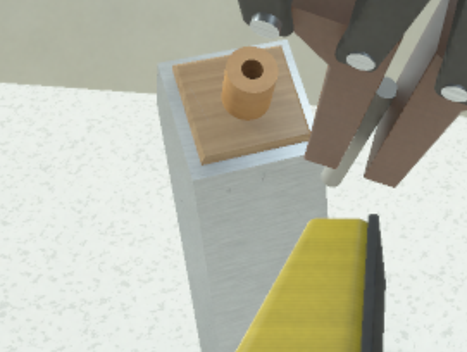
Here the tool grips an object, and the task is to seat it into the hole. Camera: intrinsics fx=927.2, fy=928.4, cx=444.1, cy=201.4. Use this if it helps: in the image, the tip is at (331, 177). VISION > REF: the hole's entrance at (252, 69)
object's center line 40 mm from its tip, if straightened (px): (367, 105)
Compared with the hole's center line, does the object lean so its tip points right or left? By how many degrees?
left, 3°
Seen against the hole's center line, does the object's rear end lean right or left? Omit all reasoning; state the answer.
right
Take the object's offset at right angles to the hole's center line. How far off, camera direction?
20.8 mm too close to the camera.
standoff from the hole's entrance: 2.4 mm
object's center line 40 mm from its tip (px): (384, 89)
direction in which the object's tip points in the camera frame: [-0.36, 0.40, 0.84]
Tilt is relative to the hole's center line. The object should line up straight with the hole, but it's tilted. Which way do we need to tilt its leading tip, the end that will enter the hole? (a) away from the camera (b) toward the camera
a
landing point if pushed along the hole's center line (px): (329, 181)
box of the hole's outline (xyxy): [241, 59, 263, 79]
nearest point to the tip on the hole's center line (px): (253, 64)
